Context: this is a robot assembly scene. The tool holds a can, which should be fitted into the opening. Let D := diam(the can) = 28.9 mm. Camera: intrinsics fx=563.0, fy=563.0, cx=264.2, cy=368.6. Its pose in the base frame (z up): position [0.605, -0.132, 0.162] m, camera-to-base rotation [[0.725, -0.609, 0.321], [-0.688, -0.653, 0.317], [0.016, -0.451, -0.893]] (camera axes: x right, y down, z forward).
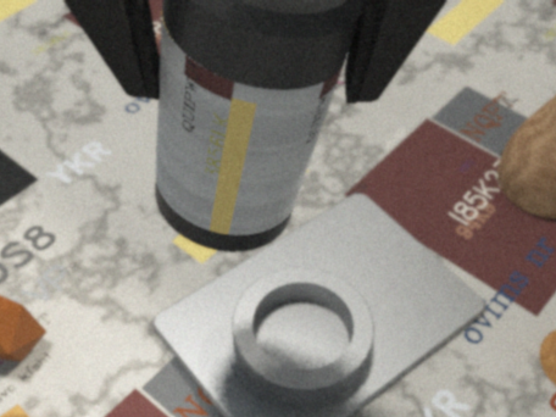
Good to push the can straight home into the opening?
Not yet. Swing the can's upper end 10.5° left, pivoting on its lower end. Move the can 21.2 mm right and 4.8 mm away from the camera. Then slide it straight in.
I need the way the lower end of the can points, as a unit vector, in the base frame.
[-0.14, 0.12, -0.98]
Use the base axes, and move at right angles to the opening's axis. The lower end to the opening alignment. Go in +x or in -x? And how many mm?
18.2 mm +x
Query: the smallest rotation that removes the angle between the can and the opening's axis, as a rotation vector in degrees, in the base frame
[-7, -8, 0]
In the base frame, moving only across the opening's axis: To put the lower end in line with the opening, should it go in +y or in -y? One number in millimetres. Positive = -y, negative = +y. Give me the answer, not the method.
11.9
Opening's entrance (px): x=303, y=323
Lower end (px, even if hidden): x=223, y=203
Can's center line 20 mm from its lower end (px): x=238, y=126
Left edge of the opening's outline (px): x=252, y=321
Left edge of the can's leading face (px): x=164, y=193
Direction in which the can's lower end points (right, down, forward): [-0.20, 0.45, 0.87]
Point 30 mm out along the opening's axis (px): x=312, y=262
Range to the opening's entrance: 17.2 cm
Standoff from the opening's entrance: 55.1 mm
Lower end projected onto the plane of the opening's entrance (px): x=232, y=334
